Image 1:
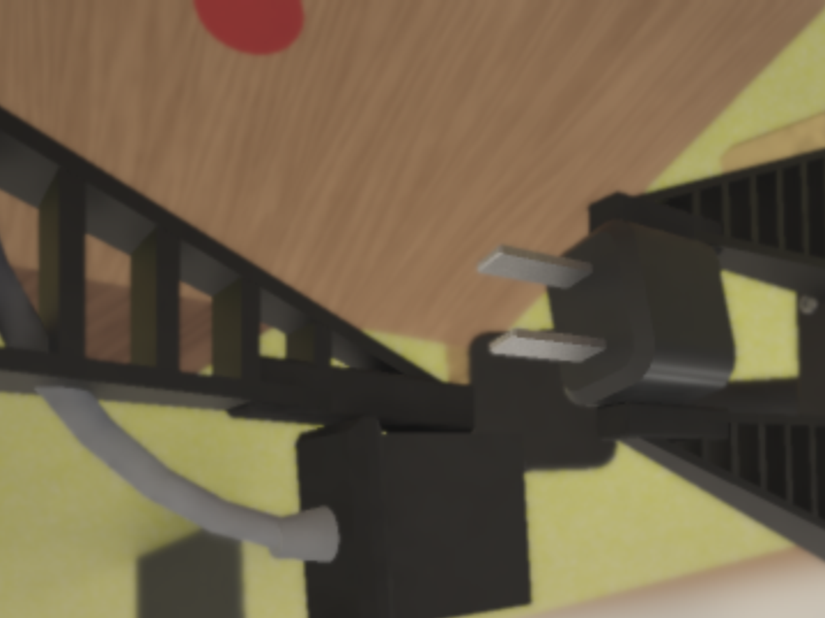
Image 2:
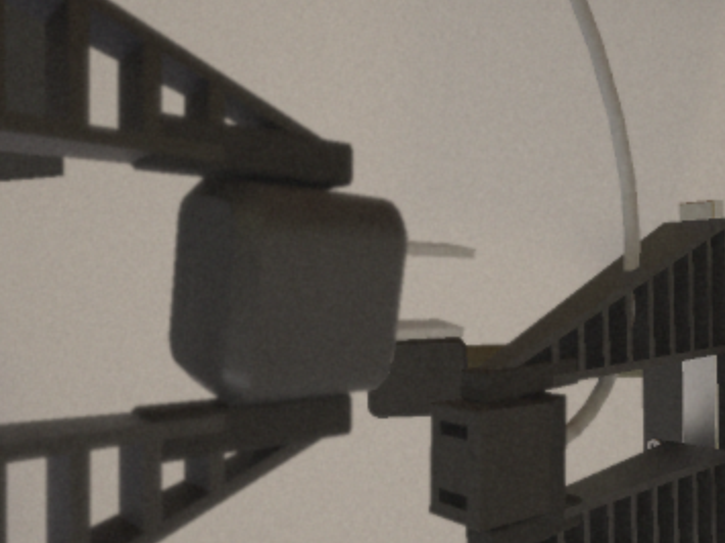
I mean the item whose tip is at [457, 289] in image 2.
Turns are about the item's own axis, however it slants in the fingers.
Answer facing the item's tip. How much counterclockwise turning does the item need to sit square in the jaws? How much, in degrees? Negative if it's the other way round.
-11
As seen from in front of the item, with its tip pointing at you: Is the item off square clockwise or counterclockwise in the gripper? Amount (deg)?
11° counterclockwise
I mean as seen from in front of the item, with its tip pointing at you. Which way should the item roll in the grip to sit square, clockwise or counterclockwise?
clockwise
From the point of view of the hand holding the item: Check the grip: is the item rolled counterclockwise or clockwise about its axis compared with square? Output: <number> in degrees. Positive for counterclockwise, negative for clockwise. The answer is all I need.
-11
